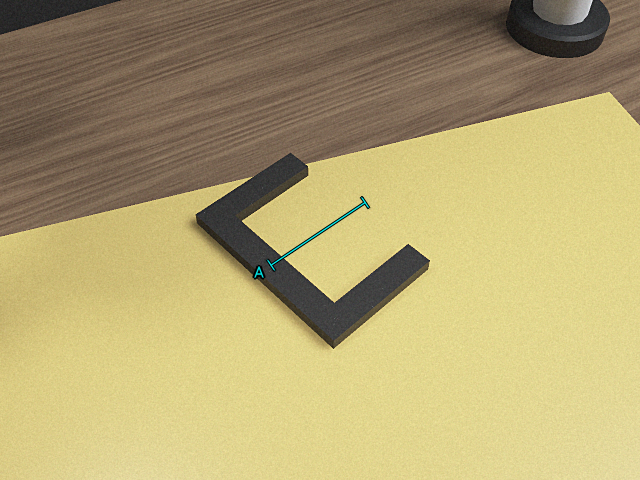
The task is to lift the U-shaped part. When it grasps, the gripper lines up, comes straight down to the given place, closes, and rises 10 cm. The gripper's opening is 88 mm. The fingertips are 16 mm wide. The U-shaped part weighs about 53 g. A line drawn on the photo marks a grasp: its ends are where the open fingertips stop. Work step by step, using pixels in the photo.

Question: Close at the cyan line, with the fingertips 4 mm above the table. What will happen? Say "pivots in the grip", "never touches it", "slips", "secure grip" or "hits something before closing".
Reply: Open fingertips: [271, 265] and [365, 202]
Way in: a finger hits the U-shaped part at [262, 253].
Answer: hits something before closing
